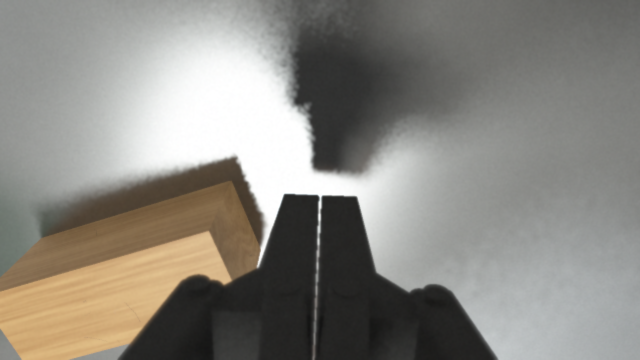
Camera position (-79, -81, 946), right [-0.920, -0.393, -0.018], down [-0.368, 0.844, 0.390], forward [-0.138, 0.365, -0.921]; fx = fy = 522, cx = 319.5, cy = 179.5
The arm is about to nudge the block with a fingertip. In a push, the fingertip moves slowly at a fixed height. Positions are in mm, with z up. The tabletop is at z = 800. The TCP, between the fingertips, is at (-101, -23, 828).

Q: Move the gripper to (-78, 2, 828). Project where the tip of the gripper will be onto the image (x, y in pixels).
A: (201, 267)

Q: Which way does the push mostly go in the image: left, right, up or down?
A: left

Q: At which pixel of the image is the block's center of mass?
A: (133, 271)

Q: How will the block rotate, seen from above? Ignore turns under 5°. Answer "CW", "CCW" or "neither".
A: neither

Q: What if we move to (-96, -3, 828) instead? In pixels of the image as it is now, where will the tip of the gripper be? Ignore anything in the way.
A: (271, 279)
